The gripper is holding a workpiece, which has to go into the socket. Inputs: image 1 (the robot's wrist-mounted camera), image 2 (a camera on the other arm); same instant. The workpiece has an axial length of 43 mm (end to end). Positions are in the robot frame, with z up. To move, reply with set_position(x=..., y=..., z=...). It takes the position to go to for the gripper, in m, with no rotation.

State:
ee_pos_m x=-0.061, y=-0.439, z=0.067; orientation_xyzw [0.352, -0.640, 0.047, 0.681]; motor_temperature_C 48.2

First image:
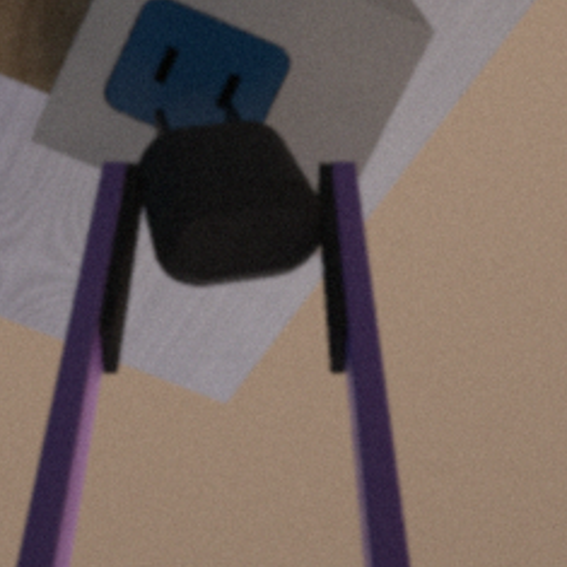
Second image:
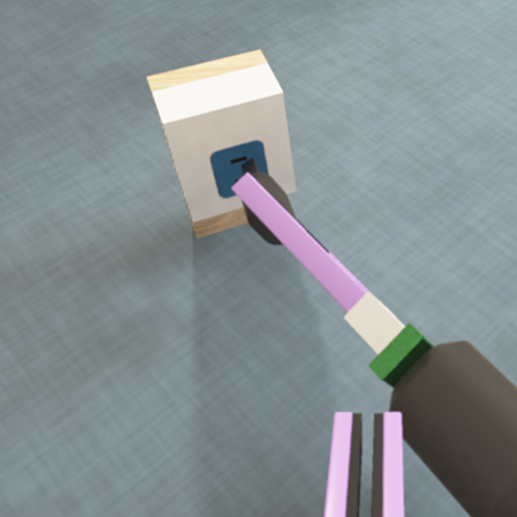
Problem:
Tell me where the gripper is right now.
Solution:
x=-0.061, y=-0.439, z=0.067
